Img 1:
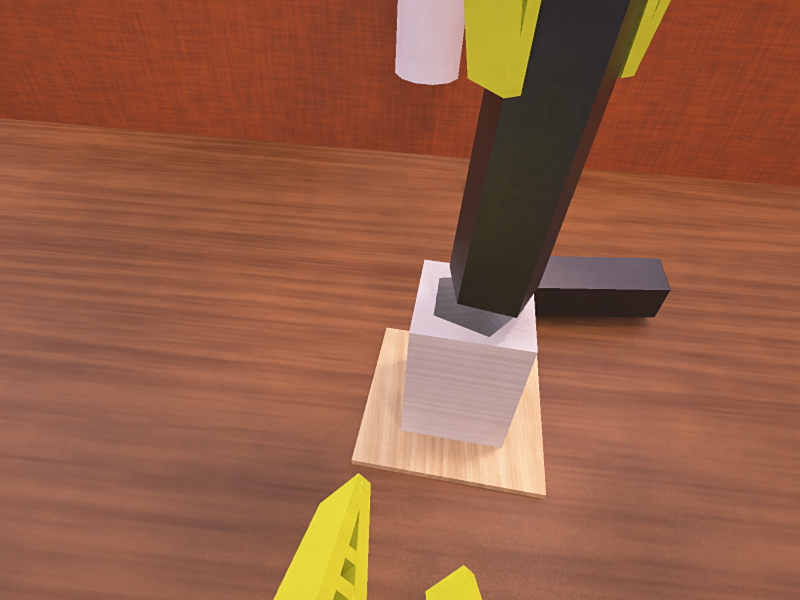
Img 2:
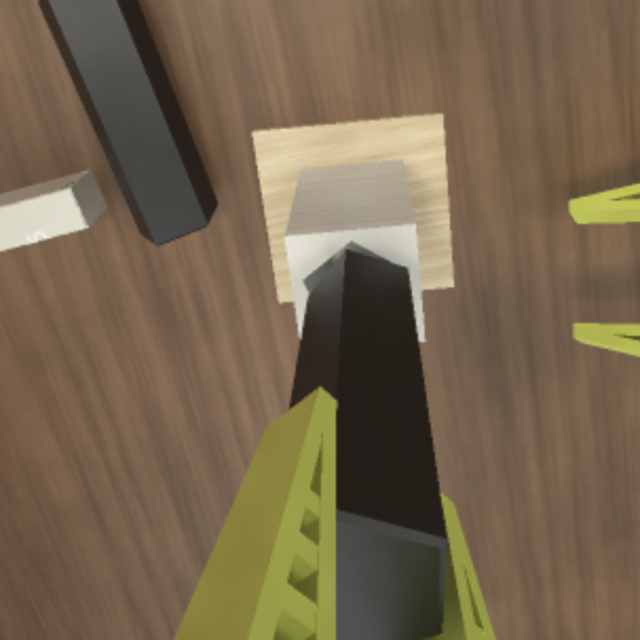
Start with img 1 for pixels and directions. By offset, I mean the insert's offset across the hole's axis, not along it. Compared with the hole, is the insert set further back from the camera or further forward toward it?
Further forward
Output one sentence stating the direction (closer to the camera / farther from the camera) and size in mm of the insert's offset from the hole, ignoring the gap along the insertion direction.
The insert is 2 mm closer to the camera.
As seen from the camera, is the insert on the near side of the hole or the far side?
near
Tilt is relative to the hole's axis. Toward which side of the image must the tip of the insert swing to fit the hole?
Right
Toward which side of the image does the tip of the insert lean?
Left
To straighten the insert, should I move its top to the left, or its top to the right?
Top to the left
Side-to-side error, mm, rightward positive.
4 mm
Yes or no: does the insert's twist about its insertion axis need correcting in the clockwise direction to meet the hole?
Yes
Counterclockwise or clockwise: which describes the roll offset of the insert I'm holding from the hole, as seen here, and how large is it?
Counterclockwise, 12°.
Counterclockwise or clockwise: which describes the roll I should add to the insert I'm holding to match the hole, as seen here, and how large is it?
Clockwise, 12°.
